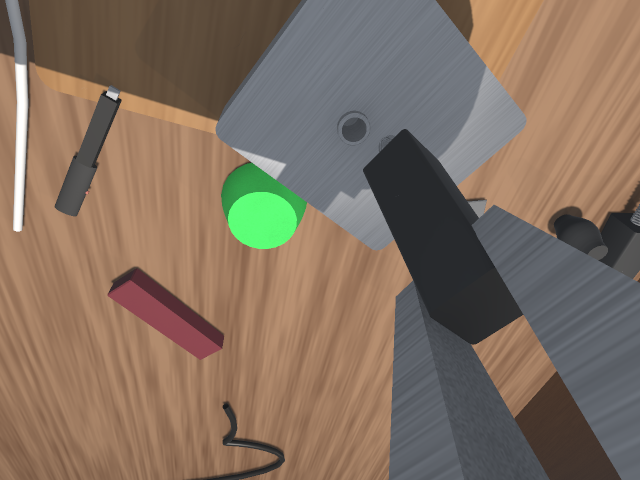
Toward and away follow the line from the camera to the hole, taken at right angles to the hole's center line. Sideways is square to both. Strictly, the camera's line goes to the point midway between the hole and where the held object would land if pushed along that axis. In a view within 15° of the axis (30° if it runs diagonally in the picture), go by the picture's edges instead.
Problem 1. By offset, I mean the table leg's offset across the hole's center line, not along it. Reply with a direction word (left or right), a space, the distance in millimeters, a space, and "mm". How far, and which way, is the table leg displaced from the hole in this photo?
right 10 mm
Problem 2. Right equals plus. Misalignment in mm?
10 mm
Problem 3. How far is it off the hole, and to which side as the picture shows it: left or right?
10 mm to the right
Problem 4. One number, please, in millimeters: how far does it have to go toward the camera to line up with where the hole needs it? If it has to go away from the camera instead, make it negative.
+10 mm
